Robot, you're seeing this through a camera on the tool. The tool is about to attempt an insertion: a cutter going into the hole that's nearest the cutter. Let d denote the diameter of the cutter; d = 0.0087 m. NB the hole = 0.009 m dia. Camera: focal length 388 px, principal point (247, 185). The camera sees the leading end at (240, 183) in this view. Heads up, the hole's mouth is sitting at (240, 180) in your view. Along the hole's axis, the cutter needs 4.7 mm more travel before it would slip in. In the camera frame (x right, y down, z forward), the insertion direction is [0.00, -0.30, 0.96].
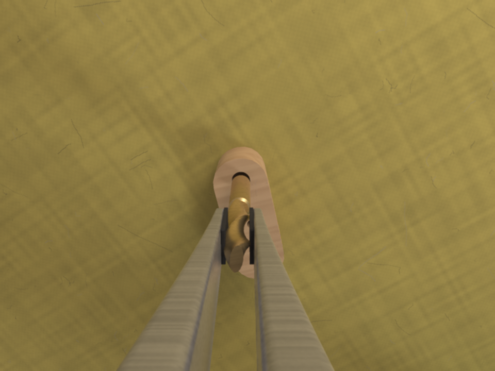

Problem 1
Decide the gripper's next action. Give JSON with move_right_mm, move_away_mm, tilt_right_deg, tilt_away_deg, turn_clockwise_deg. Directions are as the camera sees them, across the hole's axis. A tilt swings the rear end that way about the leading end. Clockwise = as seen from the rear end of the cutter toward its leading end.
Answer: {"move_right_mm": -0.1, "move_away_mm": 0.0, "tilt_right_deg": 0, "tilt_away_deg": 0, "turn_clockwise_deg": 0}
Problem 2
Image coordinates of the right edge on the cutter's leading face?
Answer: (248, 184)
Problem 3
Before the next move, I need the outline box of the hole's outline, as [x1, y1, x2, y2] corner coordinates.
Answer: [231, 171, 250, 189]
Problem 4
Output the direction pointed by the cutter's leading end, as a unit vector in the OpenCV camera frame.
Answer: [0.00, -0.30, 0.96]
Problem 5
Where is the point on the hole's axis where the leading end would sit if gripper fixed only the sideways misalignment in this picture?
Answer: (240, 183)
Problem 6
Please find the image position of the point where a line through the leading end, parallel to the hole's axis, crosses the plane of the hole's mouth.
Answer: (241, 180)
